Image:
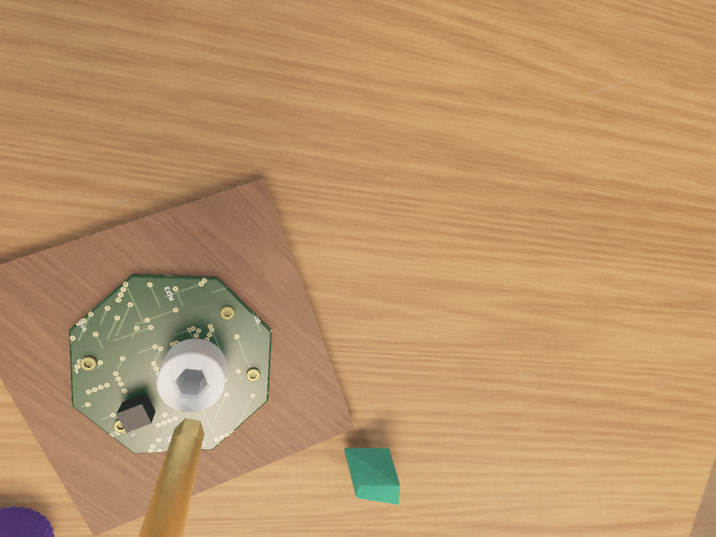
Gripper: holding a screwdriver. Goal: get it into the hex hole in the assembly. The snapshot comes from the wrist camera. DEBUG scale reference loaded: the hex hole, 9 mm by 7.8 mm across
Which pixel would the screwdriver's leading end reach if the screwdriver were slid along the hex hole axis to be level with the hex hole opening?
(190, 427)
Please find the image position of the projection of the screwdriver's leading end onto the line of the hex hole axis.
(190, 385)
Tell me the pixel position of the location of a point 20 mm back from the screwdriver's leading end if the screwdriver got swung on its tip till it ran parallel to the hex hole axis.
(181, 473)
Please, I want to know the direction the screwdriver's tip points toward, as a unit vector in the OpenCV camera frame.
[-0.20, -0.17, 0.96]
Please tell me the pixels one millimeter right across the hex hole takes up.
3.7
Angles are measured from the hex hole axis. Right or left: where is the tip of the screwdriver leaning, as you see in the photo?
right
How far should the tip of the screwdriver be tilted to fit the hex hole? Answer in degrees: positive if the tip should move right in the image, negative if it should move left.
-2°
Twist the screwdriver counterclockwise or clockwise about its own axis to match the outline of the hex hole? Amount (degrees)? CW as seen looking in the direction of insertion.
6° counterclockwise
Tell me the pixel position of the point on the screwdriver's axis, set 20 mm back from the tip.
(179, 470)
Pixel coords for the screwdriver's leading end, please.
(189, 430)
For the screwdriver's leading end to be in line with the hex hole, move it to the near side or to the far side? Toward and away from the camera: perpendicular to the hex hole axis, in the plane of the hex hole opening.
Near side
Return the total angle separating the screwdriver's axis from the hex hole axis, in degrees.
3
